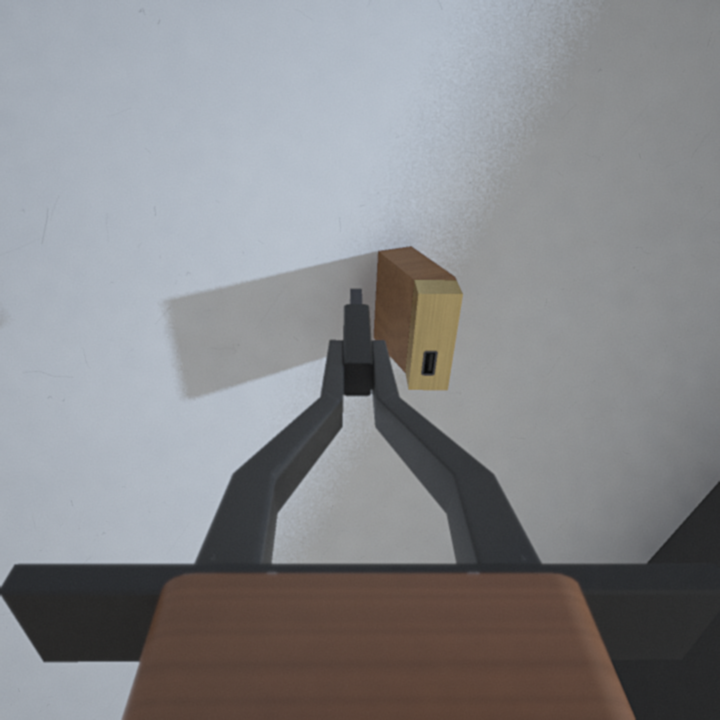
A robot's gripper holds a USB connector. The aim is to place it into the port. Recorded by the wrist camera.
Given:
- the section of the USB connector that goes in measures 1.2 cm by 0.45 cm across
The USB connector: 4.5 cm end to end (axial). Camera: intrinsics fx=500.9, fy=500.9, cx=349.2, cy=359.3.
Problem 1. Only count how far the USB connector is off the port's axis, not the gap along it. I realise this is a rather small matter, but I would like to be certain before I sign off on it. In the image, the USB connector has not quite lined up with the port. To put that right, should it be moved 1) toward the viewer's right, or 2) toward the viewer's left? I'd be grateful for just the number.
1
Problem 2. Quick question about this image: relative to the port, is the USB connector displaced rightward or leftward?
It's displaced leftward.
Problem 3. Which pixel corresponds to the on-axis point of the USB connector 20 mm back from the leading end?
x=356, y=332
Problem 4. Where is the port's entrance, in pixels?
x=429, y=363
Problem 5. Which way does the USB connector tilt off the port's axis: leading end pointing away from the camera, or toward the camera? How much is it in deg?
6.0° toward
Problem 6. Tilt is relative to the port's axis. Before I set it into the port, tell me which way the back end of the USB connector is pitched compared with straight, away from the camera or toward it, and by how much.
Away from the camera by 6.0°
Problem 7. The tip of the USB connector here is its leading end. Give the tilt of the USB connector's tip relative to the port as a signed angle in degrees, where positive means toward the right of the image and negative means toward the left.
+1.7°
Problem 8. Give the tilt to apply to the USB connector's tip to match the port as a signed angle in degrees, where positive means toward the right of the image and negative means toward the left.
-1.7°
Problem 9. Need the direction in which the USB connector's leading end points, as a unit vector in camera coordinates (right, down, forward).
[-0.01, -0.64, 0.77]
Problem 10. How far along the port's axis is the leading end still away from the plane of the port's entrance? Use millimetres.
24 mm
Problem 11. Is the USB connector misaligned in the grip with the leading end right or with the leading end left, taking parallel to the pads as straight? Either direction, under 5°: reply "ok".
ok
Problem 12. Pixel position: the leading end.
x=355, y=301
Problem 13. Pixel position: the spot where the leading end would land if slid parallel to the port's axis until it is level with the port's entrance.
x=354, y=275
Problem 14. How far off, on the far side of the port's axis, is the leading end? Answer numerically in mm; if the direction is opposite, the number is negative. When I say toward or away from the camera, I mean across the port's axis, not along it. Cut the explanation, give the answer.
-51
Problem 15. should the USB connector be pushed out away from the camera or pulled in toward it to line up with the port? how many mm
pushed out away from the camera, 51 mm
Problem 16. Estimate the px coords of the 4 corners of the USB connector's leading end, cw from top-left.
x=350, y=288, x=362, y=288, x=360, y=314, x=349, y=314
